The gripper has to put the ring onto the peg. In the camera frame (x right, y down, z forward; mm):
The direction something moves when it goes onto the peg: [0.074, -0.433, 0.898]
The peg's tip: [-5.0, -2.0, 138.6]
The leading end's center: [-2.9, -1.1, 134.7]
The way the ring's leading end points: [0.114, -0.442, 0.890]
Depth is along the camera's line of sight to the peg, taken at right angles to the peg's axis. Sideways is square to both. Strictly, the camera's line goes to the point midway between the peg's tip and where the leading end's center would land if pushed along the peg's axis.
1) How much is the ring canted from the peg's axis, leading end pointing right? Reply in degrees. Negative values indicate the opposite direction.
2.1
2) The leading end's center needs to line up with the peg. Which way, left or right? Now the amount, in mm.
Left, 2.1 mm
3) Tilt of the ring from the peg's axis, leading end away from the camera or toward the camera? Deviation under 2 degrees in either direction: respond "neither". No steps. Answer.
neither
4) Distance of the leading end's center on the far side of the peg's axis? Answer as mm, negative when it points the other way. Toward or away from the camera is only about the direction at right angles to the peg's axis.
-1.4
